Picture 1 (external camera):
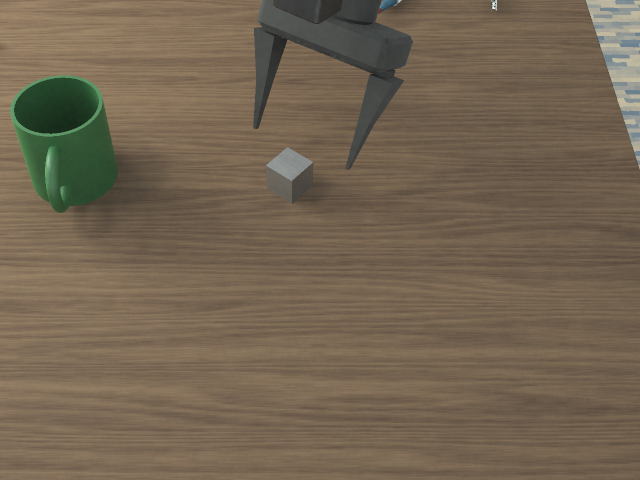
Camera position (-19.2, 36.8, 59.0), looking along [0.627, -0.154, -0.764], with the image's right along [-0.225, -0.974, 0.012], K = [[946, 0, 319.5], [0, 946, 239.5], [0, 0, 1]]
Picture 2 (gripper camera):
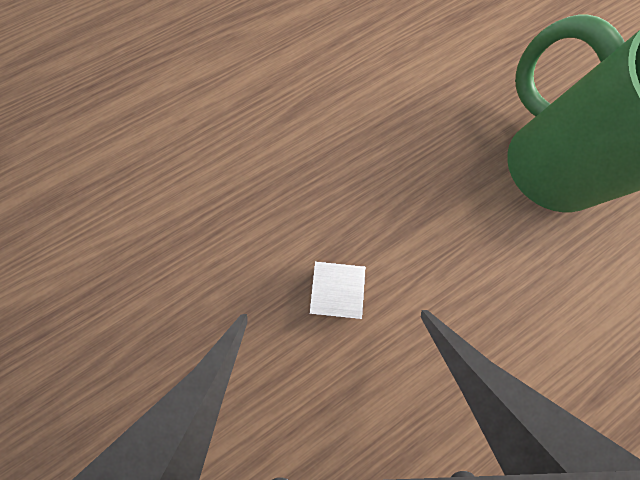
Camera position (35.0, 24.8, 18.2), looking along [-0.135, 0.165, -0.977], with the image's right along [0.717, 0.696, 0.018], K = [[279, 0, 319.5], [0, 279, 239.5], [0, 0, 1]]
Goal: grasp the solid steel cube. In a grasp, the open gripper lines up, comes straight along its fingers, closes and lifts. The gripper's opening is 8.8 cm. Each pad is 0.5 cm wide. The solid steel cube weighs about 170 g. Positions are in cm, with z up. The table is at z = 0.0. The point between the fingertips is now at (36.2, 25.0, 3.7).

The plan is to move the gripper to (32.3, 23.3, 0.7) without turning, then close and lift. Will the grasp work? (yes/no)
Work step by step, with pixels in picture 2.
Open fingertips: (194, 289) and (337, 286)
Their height above the table: 0.7 cm
Way in: a finger hits the solid steel cube at (345, 311).
Answer: no
